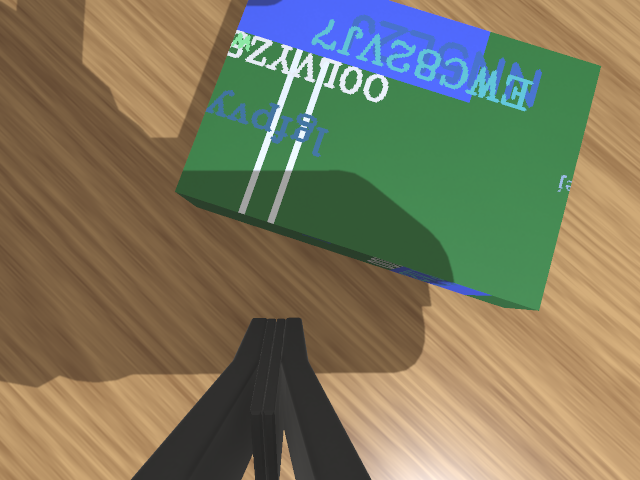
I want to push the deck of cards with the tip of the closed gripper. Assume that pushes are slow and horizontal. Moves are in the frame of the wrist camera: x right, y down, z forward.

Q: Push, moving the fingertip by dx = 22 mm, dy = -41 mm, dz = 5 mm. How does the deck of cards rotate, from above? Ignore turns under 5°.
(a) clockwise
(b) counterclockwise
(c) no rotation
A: c
